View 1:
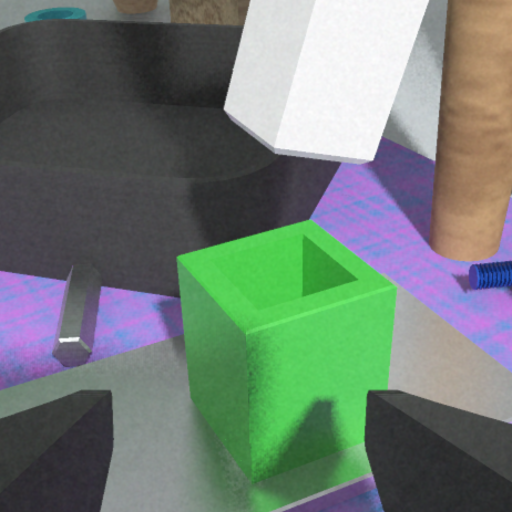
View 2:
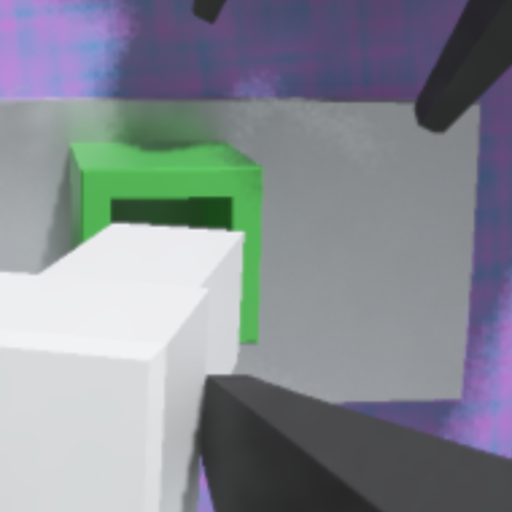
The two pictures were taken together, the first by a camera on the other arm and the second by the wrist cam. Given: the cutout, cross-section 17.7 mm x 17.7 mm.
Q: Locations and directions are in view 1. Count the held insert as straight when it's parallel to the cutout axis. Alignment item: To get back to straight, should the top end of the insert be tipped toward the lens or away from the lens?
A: The top end should be tipped 9° toward the lens.
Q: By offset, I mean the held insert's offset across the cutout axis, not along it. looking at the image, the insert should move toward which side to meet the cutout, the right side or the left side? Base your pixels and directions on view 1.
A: the left side
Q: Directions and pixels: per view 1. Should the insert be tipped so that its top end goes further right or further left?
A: left
